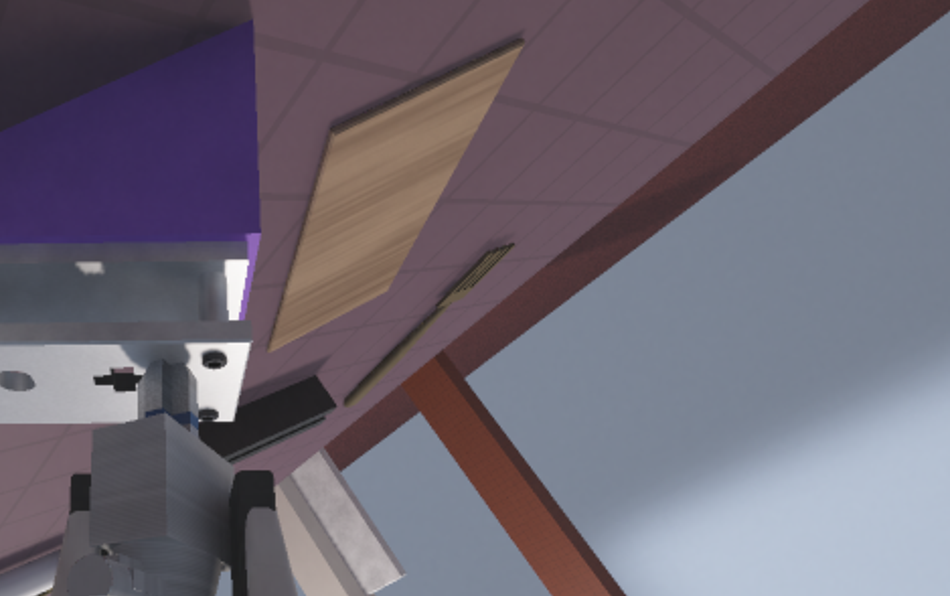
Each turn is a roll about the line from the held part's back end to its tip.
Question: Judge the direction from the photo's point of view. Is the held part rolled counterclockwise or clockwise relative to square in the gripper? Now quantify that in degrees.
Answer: counterclockwise, 27 deg
